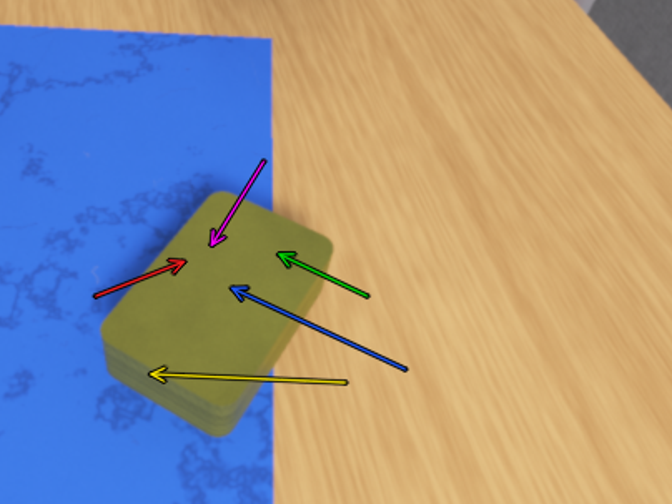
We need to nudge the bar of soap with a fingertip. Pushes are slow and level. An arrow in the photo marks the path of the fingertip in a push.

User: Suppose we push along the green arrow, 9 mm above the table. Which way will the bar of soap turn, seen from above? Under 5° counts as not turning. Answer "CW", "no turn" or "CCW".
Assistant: CCW
